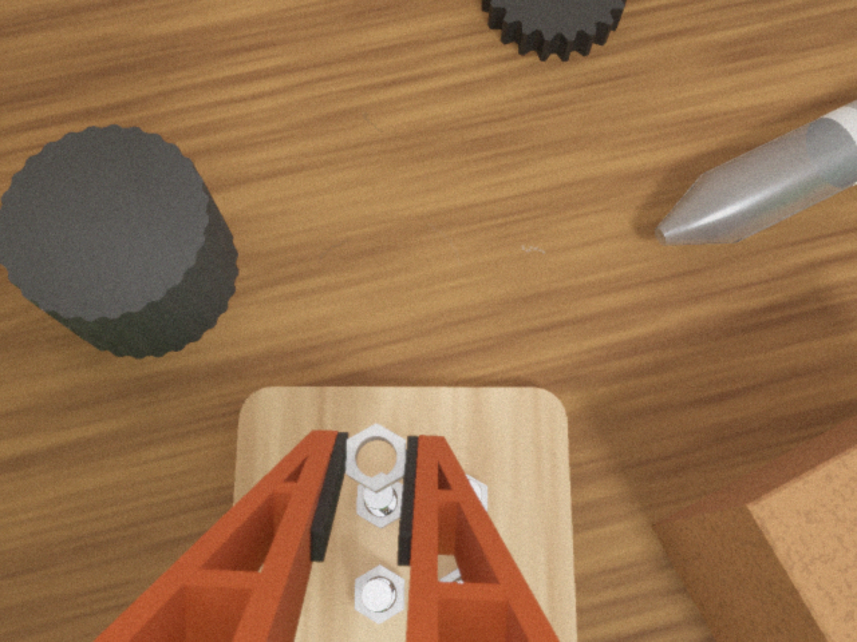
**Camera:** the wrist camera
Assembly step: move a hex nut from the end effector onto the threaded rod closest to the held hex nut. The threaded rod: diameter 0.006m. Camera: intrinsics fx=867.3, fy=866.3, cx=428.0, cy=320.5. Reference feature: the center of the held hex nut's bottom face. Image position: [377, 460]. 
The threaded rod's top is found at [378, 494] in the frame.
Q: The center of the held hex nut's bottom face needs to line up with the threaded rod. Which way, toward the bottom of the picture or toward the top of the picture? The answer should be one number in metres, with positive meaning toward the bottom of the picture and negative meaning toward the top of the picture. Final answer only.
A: 0.0039
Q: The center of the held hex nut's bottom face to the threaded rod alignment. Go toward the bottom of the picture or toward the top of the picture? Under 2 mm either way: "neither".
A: down
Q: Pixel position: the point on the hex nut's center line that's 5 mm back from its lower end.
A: [375, 456]
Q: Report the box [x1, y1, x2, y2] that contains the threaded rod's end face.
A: [362, 478, 393, 509]
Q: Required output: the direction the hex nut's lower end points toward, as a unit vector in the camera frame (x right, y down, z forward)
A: [-0.01, 0.28, 0.96]
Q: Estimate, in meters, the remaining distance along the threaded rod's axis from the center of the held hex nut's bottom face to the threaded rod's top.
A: Can't tell exactly from nearly end-on: probably 0.0060 to 0.0240 m. A side view would help.
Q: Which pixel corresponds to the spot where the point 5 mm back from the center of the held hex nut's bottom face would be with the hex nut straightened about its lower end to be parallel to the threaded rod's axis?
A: [375, 456]
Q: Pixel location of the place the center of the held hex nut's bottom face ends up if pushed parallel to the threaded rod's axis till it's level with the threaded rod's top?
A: [381, 473]
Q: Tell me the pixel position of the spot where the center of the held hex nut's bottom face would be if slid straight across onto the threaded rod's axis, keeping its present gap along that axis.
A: [373, 484]
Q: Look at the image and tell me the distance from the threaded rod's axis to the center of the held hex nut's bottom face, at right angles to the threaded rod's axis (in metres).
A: 0.0039 m
